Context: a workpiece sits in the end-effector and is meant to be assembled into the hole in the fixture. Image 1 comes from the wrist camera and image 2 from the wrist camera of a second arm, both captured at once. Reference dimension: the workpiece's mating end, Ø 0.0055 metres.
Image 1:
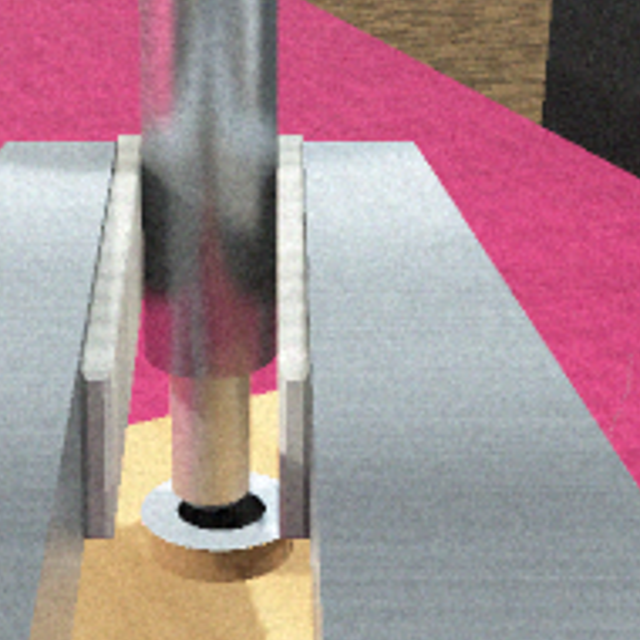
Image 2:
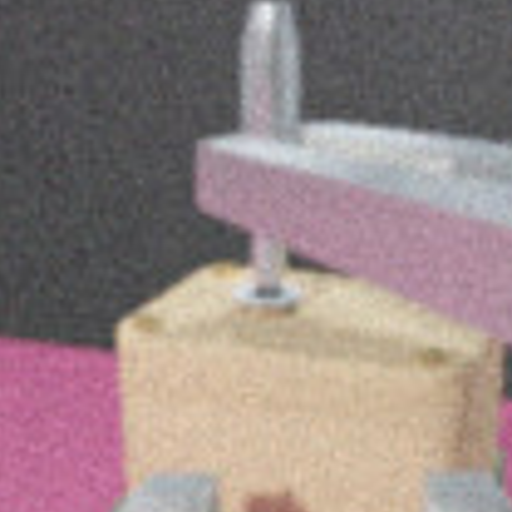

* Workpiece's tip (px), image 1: [211, 496]
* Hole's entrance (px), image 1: [221, 509]
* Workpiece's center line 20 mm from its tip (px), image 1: [209, 226]
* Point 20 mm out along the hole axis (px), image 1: [217, 240]
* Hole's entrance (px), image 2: [268, 293]
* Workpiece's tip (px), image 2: [268, 286]
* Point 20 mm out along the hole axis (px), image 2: [267, 174]
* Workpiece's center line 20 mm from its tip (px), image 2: [269, 167]
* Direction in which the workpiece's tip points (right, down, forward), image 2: [-0.02, 0.94, 0.33]
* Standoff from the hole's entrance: 1.5 mm
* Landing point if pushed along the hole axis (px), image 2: [268, 295]
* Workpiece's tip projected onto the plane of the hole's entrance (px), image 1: [211, 515]
